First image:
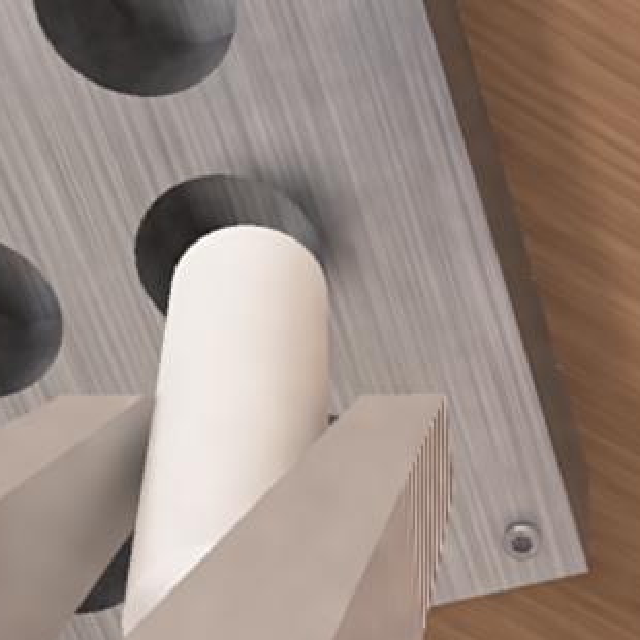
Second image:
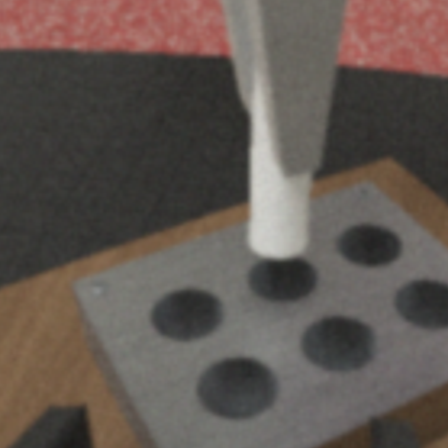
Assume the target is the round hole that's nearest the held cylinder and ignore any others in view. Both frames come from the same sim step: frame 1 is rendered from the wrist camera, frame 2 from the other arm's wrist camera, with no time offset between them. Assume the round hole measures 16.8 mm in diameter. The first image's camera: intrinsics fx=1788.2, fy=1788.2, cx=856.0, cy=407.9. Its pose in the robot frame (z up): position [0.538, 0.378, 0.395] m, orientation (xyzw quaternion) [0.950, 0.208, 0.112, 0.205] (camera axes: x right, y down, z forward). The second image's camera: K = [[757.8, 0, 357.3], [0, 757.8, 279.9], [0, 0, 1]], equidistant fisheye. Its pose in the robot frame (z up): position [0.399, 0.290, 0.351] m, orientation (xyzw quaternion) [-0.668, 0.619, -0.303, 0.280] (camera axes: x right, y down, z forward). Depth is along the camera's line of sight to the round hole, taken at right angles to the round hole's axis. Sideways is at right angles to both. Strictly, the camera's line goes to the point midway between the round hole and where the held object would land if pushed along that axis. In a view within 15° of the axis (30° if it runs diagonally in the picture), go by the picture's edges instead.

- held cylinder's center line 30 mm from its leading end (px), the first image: [238, 472]
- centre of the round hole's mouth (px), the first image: [230, 261]
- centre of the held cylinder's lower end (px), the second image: [278, 242]
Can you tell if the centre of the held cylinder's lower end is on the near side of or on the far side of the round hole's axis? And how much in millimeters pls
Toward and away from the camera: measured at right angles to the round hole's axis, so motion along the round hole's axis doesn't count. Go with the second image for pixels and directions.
far side, 3.0 mm
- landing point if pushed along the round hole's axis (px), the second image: [278, 269]
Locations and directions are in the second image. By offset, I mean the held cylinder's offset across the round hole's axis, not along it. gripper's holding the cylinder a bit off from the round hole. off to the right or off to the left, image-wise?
to the left
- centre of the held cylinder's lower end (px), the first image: [250, 293]
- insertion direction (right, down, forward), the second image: [-0.06, 0.75, 0.66]
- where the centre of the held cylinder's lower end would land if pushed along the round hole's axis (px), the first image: [265, 260]
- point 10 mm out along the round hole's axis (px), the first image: [209, 302]
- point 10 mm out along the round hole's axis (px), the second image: [282, 244]
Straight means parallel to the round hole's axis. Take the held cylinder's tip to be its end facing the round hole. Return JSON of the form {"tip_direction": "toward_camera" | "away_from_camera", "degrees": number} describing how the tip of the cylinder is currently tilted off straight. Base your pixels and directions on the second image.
{"tip_direction": "toward_camera", "degrees": 8}
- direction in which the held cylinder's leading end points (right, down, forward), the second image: [-0.09, 0.84, 0.54]
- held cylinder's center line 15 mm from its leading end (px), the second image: [280, 184]
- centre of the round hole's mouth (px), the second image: [283, 277]
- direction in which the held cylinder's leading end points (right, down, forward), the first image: [-0.25, -0.50, 0.83]
